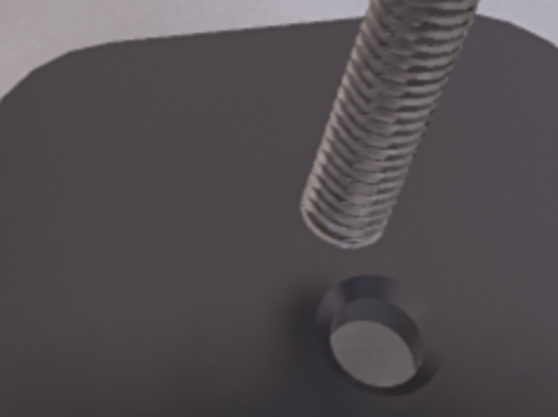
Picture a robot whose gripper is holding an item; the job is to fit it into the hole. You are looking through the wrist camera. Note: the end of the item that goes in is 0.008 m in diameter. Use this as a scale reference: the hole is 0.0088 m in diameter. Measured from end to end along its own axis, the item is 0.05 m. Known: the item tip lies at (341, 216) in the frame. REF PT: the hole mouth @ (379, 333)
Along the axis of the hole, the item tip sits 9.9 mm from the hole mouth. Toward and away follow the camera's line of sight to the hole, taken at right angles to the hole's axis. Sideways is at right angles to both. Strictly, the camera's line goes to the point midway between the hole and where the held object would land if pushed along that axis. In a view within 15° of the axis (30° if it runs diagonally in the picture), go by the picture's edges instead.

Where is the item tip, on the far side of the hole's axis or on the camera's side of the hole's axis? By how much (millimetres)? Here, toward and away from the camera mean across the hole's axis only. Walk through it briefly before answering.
Tip at (341, 216), hole at (379, 333)
Gap along the axis ≈ 9.9 mm
Pushed straight in, it lands at (327, 270)
Its miss has a component of 41.2 px away from the camera
Scale that way ≈ 9.29 px/mm
Offset = 41.2 / 9.29 = 4.4 mm
Final answer: Far side, 4.4 mm
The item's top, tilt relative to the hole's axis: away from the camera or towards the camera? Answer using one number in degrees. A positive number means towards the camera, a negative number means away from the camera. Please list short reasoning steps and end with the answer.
Tip at (341, 216)
20 mm back along its center line: (401, 58)
If it were straight, that would be at (374, 79)
The difference has a component of 31.0 px away from the camera
At about 9.43 px/mm, that's 31.0 / 9.43 = 3.3 mm
Its top leans asin(3.3 / 20) = 9° that way, so its tip points towards the camera
Final answer: -9
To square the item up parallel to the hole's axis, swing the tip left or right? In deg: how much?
Right, 4°
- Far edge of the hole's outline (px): (390, 293)
